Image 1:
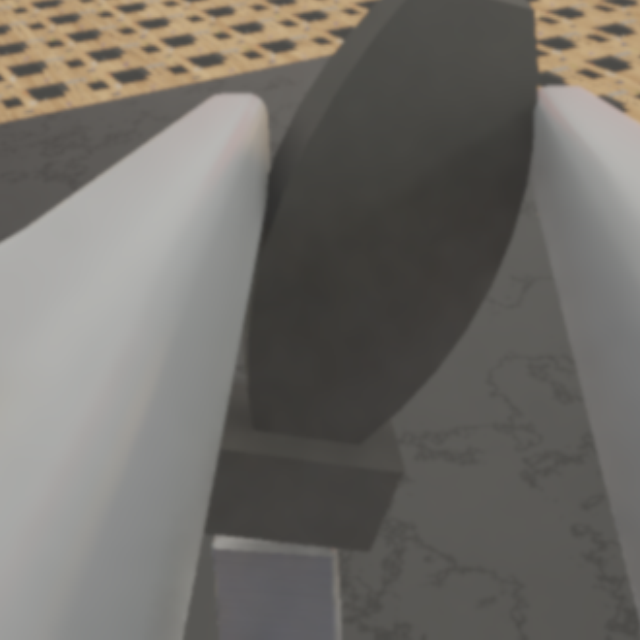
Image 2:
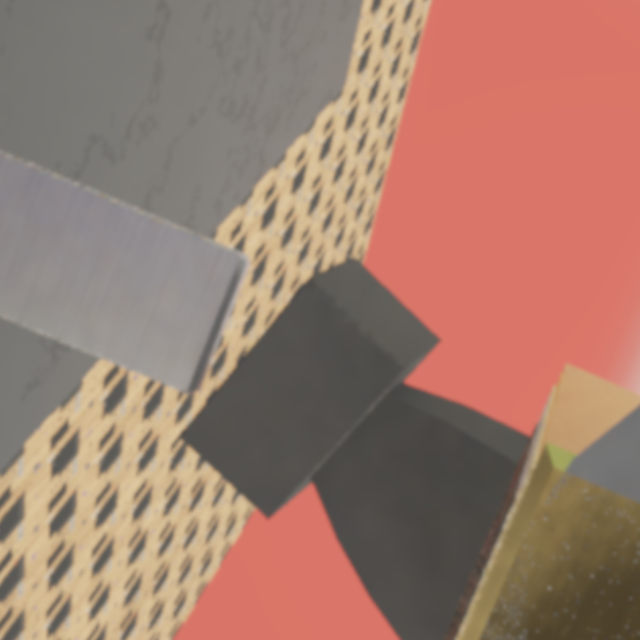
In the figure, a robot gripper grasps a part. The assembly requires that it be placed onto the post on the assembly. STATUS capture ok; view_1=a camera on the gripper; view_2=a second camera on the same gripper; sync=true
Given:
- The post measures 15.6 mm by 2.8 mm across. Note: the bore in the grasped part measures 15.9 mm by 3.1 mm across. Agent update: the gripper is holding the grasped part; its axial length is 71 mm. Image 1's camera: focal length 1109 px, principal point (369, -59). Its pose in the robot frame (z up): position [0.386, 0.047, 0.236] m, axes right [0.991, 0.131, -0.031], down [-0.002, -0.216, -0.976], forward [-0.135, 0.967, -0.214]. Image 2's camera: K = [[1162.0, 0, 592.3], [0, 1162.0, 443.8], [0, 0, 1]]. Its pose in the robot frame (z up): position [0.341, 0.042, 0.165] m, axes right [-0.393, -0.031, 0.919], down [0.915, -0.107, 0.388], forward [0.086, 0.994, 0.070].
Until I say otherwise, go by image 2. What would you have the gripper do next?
Tilt the part's tail end 21° up in the image and 2° toward the camera, pivoting on its leading end. Roll it 19° clockwise, as seen from its tail end. Then push it straight on.
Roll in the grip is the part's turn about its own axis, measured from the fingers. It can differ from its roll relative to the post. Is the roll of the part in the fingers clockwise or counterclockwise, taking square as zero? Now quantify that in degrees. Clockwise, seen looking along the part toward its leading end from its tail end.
Counterclockwise, 12°
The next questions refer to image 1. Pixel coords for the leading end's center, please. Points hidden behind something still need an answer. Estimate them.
(273, 506)
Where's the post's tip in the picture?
(274, 539)
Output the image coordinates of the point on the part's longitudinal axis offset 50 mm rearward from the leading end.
(407, 159)
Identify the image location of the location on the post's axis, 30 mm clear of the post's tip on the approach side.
(262, 322)
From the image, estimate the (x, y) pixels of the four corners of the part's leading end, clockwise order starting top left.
(177, 459), (355, 482), (372, 554), (179, 533)
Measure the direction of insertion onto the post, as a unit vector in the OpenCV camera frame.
[0.03, 0.98, 0.21]
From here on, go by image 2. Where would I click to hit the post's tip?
(223, 327)
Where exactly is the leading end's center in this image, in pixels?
(265, 345)
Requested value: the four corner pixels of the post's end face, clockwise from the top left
(247, 261), (251, 262), (200, 390), (195, 391)
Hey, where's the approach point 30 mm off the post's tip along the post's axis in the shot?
(491, 439)
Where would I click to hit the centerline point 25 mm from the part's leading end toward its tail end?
(441, 511)
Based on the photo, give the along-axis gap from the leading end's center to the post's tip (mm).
4.7 mm
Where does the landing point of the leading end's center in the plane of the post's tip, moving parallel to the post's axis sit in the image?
(223, 327)
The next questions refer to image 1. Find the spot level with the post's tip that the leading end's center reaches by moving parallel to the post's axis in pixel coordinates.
(275, 539)
